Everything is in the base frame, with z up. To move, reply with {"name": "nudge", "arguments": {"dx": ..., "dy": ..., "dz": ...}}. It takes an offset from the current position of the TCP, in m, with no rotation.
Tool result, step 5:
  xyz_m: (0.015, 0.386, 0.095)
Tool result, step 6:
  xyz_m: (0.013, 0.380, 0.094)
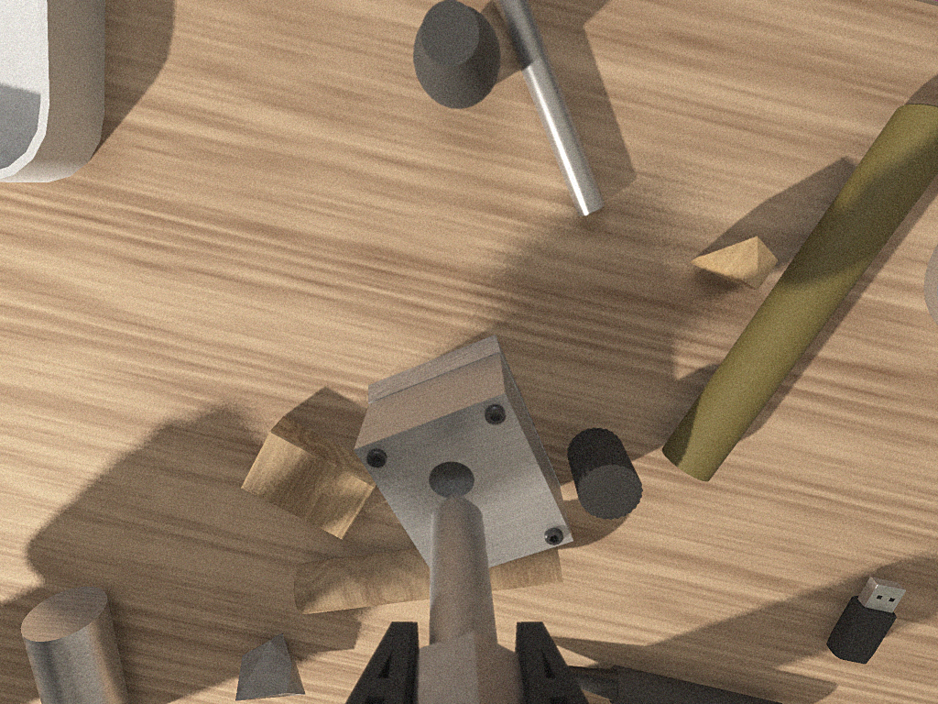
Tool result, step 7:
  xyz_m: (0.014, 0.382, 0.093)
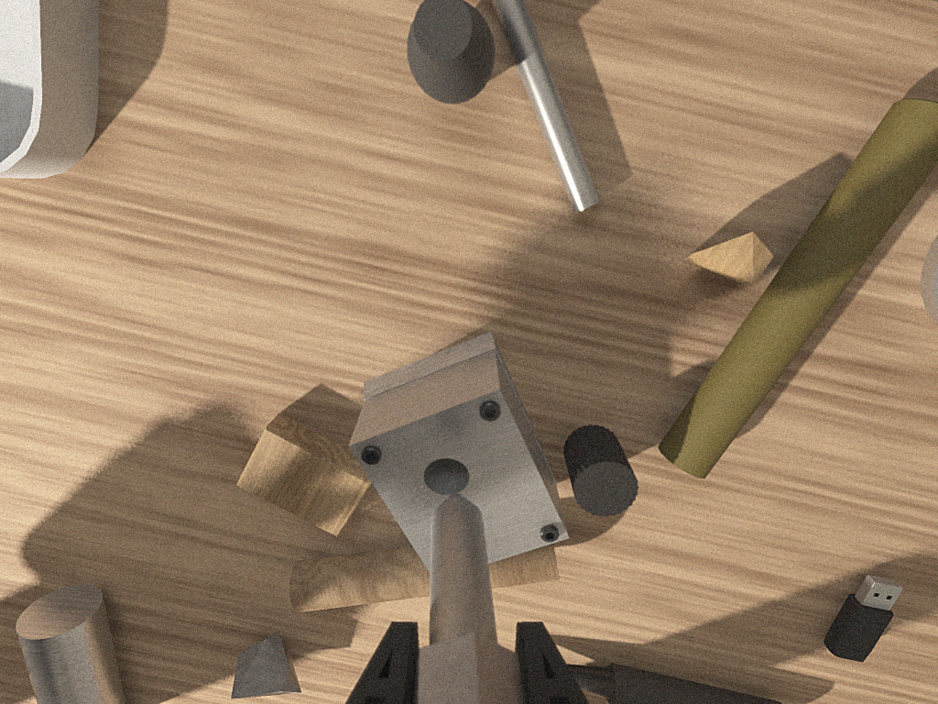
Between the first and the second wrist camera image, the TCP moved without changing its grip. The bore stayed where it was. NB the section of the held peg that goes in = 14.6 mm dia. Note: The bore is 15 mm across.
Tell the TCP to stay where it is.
{"name": "nudge", "arguments": {"dx": 0.000, "dy": 0.000, "dz": 0.000}}

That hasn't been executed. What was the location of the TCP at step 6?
(0.013, 0.380, 0.094)
